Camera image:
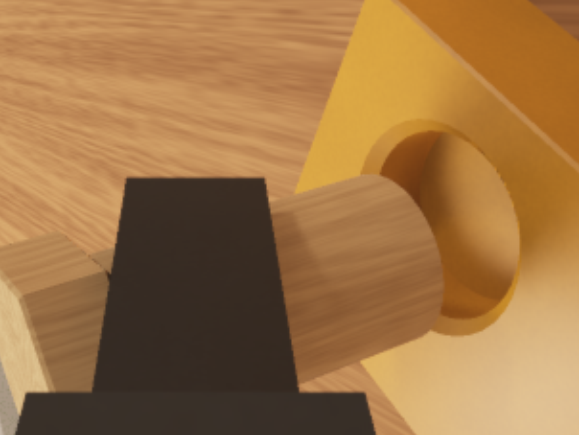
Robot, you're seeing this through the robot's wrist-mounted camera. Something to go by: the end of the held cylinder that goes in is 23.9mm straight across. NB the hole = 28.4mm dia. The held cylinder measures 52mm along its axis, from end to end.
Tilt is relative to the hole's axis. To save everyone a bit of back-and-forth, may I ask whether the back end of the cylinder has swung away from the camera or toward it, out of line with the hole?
Away

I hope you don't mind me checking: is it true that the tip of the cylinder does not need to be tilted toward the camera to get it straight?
Yes

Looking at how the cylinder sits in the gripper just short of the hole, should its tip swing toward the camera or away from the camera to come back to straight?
Its tip should swing 5° away from the camera.

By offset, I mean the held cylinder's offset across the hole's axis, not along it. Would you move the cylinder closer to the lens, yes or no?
No

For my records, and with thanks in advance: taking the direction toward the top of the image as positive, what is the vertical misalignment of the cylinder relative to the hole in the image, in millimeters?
-2 mm
